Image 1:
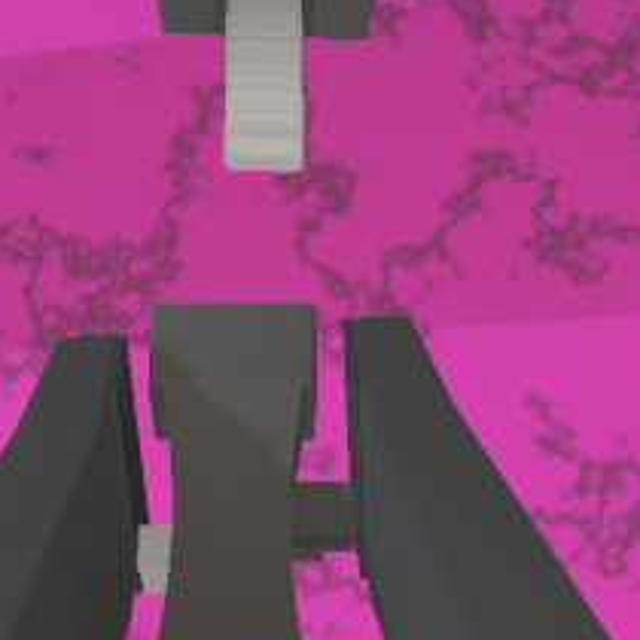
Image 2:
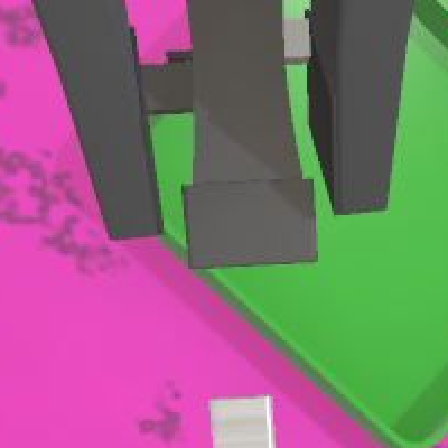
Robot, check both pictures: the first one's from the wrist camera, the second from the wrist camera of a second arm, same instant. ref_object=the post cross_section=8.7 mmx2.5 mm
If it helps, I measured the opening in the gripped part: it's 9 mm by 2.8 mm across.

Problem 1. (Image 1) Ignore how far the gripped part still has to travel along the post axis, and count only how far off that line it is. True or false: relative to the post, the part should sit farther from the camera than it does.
False

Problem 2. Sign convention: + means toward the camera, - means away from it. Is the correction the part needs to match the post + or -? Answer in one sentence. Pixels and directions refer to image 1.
The correction is +.

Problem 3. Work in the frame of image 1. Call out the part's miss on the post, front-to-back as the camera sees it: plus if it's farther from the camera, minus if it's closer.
+7 mm

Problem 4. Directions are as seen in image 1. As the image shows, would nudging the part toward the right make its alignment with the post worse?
No

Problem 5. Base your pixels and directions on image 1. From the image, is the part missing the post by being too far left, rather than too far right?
Yes
